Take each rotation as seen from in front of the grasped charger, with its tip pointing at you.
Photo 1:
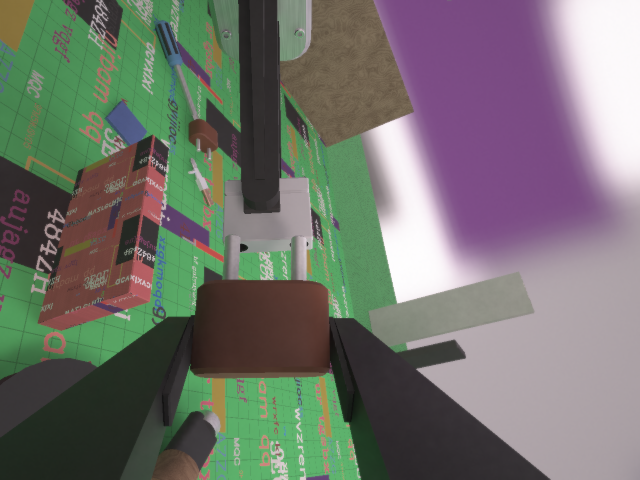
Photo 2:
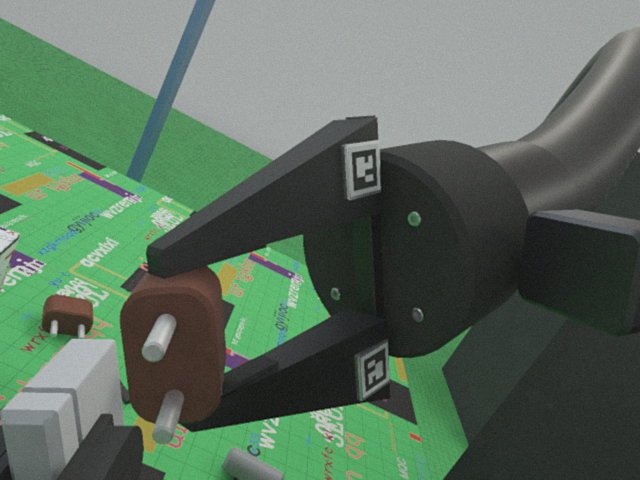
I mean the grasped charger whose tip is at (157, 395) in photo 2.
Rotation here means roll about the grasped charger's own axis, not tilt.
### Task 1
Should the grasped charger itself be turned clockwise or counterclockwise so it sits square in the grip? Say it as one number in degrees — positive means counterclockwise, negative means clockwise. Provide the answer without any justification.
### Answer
+3

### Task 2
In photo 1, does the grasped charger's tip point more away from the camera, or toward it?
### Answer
Away
